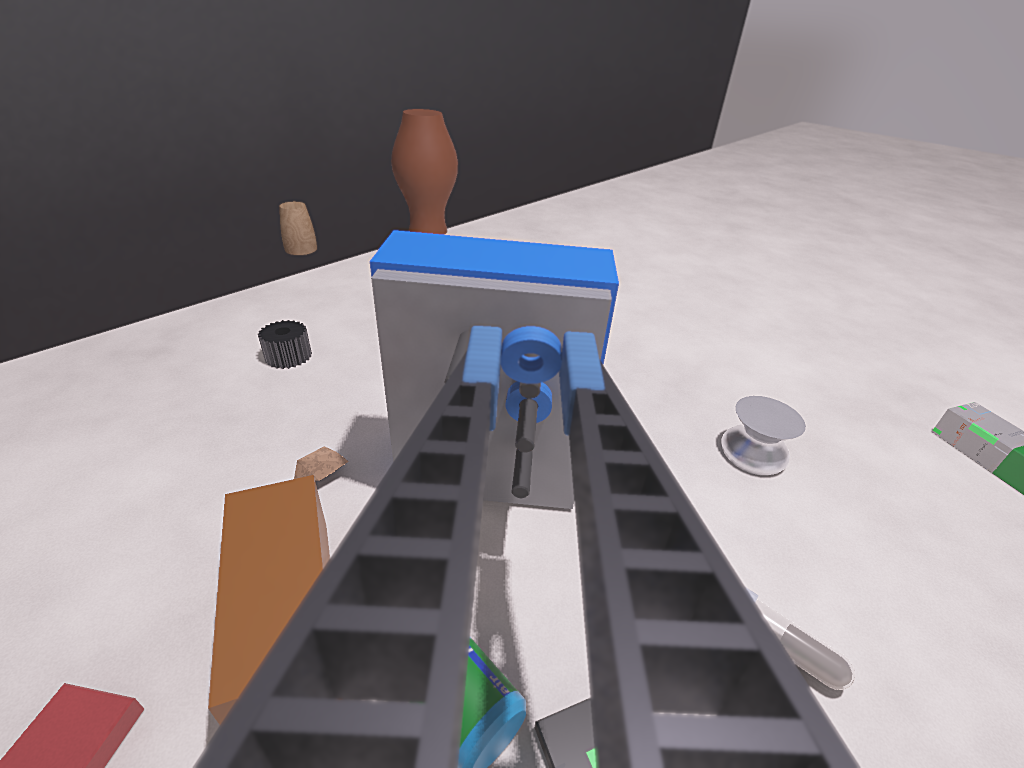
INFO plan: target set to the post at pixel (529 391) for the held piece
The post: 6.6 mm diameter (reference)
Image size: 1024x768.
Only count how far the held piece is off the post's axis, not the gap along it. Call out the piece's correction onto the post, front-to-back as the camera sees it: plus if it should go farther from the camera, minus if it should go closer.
+16.6 mm
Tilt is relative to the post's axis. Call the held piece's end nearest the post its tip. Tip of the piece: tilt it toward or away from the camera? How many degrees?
Away, 10°
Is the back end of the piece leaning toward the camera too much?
No
